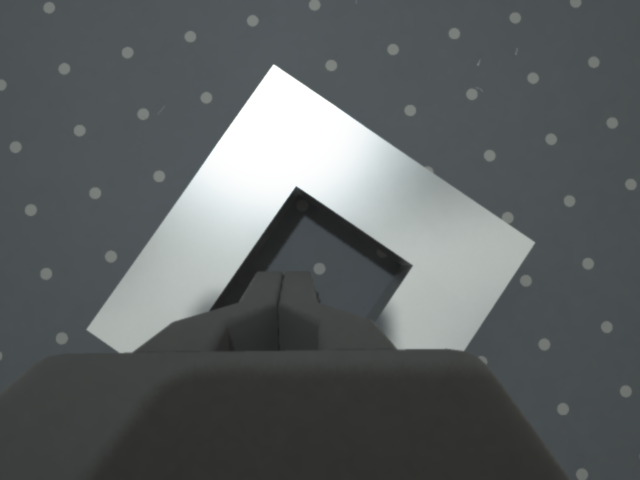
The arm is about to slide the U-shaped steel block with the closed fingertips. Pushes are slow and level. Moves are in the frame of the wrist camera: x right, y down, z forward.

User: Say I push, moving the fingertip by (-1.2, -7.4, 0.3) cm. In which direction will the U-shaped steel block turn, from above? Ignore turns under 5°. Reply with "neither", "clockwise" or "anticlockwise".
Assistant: clockwise
